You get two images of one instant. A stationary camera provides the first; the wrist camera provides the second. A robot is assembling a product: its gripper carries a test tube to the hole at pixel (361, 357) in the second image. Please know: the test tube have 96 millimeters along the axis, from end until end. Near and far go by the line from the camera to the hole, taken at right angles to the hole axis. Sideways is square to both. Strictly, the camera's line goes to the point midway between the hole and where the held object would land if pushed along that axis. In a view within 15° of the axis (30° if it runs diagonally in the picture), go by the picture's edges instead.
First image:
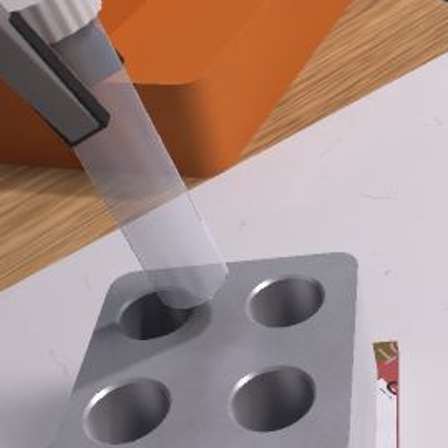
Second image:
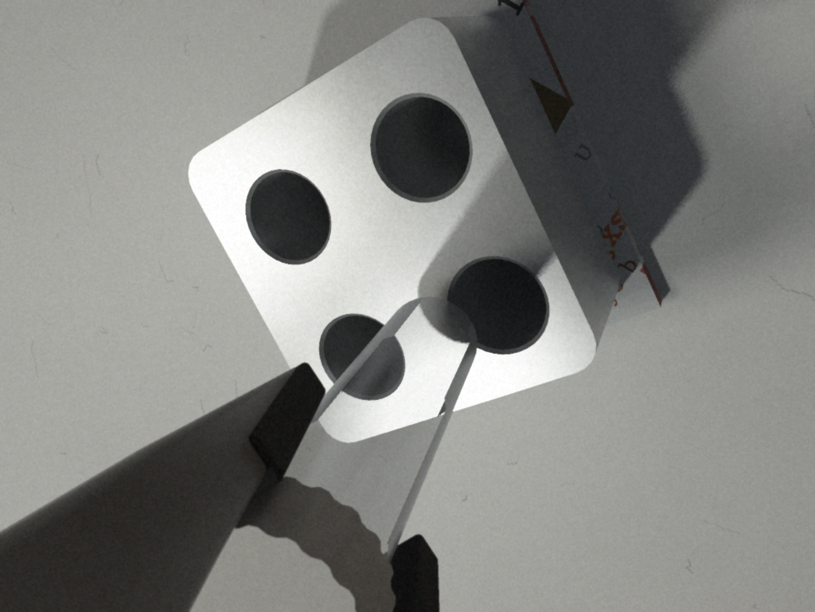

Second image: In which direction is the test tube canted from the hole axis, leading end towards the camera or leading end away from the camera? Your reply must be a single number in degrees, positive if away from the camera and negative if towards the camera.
+9
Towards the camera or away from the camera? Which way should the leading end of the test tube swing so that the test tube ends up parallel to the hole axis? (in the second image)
Towards
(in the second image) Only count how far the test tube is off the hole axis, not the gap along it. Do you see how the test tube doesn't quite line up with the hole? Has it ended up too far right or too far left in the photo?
It's ended up too far right.
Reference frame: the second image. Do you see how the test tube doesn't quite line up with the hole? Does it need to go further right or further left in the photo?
It needs to go further left.
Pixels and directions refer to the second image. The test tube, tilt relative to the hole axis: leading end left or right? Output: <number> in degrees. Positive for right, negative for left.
-3
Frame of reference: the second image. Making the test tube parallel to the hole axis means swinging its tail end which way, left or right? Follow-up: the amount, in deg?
Left, 3 degrees
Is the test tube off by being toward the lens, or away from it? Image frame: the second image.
Toward the lens, 23 mm.
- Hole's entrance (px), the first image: (285, 300)
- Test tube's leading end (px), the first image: (195, 285)
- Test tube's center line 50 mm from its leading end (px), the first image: (119, 146)
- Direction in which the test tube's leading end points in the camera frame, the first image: [0.29, 0.77, 0.57]
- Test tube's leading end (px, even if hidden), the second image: (432, 340)
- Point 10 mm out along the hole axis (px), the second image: (343, 375)
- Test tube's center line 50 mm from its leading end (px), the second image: (372, 438)
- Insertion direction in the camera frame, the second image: [0.36, -0.34, 0.87]
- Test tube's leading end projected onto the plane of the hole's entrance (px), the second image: (444, 326)
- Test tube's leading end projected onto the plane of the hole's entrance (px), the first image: (202, 307)
